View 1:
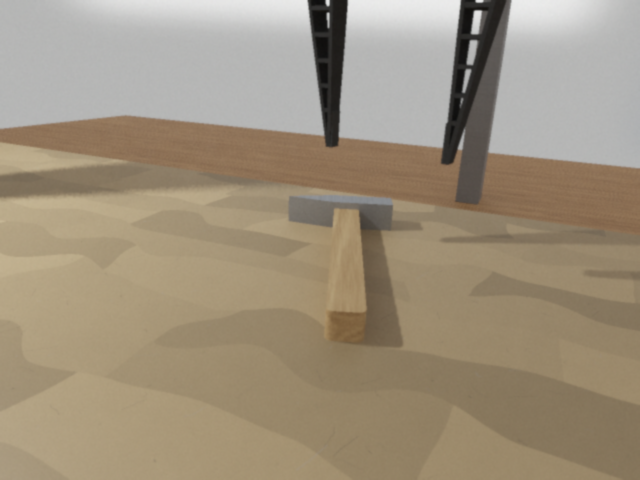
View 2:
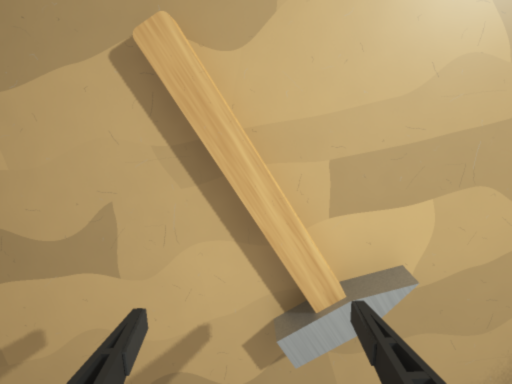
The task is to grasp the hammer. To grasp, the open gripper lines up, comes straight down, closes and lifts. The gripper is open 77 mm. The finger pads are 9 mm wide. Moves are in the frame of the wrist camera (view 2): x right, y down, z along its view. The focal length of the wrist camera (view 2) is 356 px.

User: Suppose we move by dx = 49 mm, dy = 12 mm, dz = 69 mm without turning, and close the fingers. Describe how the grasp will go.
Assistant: It's held firmly, and lifts cleanly.
